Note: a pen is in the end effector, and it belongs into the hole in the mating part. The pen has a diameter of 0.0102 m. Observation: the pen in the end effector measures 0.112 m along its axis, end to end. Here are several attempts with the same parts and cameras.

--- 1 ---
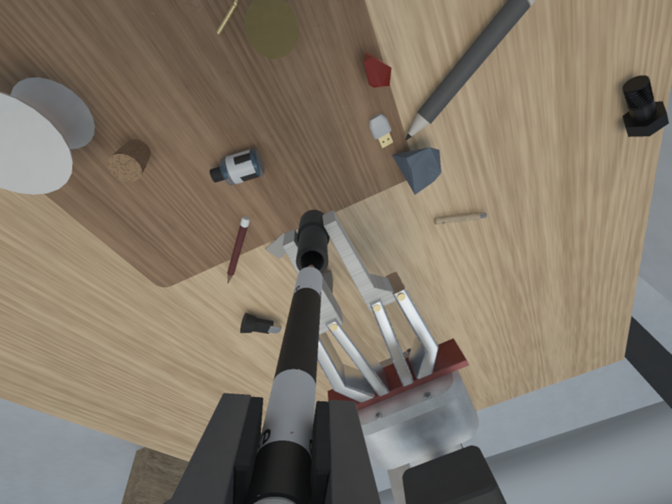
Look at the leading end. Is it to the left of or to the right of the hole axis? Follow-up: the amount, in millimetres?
Left, 0.1 mm

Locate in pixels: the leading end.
(311, 265)

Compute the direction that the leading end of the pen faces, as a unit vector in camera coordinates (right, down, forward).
[-0.01, -0.35, 0.94]

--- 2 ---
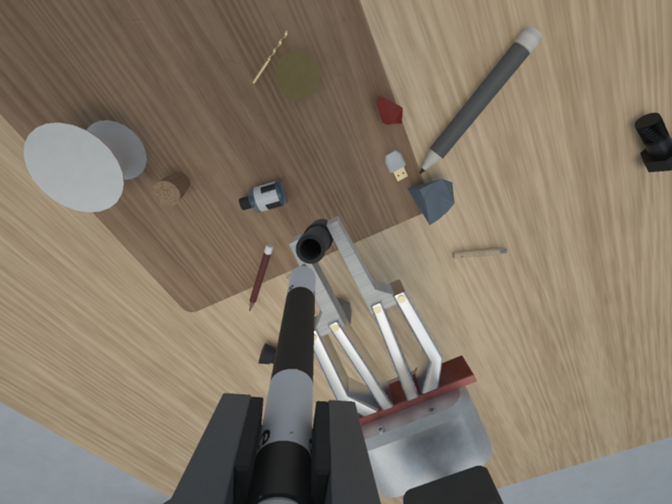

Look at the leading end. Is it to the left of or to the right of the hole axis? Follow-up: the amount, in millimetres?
Left, 0.7 mm

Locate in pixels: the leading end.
(304, 264)

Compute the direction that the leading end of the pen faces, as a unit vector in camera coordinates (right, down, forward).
[-0.05, -0.36, 0.93]

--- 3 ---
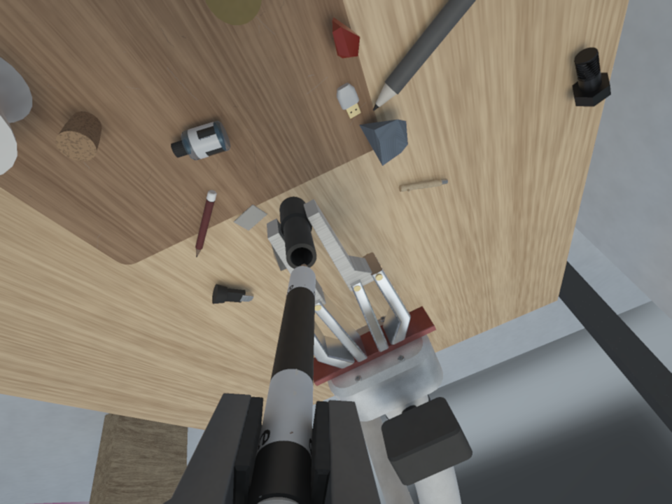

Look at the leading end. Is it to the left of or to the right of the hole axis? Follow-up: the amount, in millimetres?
Right, 0.6 mm

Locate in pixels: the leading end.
(304, 264)

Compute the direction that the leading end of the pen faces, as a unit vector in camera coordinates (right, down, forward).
[-0.05, -0.36, 0.93]

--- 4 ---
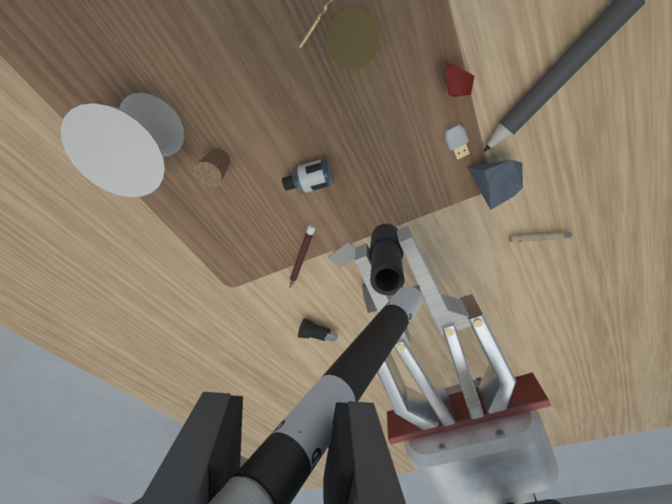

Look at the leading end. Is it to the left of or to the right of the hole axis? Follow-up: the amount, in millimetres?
Right, 12.5 mm

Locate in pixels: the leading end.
(418, 286)

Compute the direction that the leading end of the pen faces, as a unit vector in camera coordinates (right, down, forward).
[0.47, -0.26, 0.84]

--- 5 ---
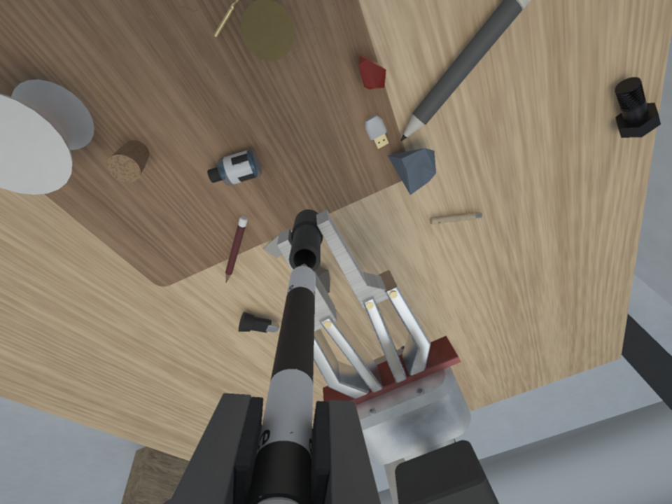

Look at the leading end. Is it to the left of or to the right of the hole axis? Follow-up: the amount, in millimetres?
0.0 mm

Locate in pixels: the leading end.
(304, 264)

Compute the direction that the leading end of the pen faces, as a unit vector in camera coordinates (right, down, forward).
[-0.05, -0.36, 0.93]
